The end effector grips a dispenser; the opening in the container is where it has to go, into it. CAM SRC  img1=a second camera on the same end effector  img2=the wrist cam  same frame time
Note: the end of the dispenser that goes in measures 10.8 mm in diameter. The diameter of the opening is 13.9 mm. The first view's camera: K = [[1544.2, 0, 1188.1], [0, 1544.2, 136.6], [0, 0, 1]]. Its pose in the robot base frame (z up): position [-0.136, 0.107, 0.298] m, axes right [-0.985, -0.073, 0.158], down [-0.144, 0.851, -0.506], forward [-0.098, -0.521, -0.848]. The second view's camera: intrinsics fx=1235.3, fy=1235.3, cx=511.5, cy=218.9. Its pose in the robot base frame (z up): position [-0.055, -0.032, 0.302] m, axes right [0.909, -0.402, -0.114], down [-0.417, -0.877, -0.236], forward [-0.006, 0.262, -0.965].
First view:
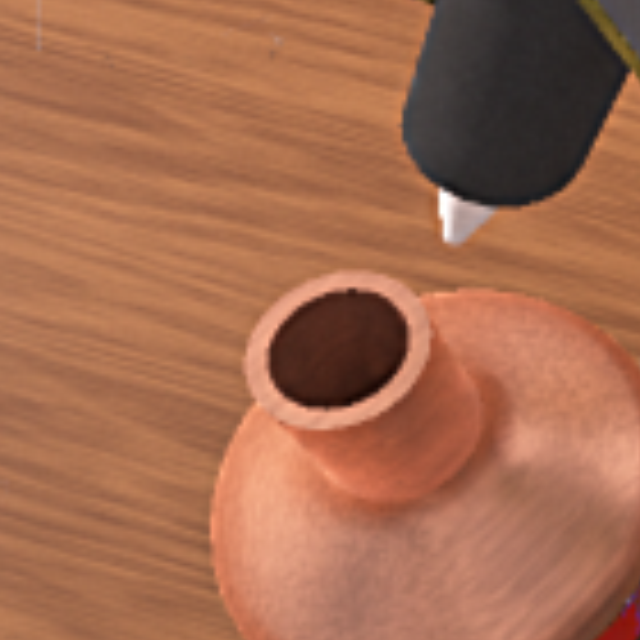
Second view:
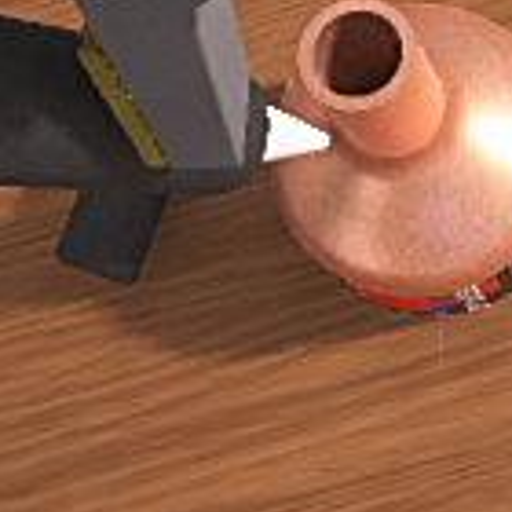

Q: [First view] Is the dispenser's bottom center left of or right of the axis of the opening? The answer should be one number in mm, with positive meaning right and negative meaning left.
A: 10.1
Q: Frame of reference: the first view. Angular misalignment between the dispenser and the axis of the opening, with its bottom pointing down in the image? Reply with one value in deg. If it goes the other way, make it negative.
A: 2
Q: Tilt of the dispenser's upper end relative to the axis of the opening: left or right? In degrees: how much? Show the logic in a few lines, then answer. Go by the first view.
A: Bottom at (454, 235)
30 mm back along its center line: (509, 101)
If it were straight, that would be at (375, 88)
The difference has a component of 126.0 px right
At about 11.32 px/mm, that's 126.0 / 11.32 = 11.1 mm
Its upper end leans asin(11.1 / 30) = 22° that way, so its bottom points left
Answer: 22° right
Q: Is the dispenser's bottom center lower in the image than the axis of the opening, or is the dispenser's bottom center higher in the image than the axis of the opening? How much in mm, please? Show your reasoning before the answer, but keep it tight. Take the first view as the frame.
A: Bottom at (454, 235), opening at (339, 348)
Gap along the axis ≈ 5.0 mm
Pushed straight in, it lands at (465, 255)
Its miss has a component of 102.4 px up in the image
Scale that way ≈ 8.72 px/mm
Offset = 102.4 / 8.72 = 11.7 mm
Answer: 11.7 mm higher
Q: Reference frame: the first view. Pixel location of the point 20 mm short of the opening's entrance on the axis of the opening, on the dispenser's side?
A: (274, 266)
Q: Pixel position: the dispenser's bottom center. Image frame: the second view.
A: (322, 141)
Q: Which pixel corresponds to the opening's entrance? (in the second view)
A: (357, 53)
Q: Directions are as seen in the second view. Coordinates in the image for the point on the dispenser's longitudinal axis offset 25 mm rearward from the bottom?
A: (211, 127)
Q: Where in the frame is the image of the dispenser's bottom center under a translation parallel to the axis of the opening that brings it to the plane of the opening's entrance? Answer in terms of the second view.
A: (331, 151)
